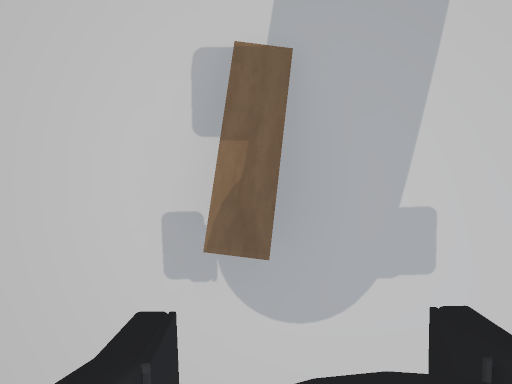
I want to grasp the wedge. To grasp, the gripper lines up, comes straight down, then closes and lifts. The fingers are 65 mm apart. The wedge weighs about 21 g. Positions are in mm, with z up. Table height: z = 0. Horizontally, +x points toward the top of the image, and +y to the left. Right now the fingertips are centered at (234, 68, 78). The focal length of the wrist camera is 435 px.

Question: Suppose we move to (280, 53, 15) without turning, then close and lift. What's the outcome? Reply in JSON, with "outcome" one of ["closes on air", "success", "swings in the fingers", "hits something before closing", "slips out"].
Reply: {"outcome": "hits something before closing"}

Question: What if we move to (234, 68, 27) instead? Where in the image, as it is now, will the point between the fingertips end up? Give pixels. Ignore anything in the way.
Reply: (289, 287)
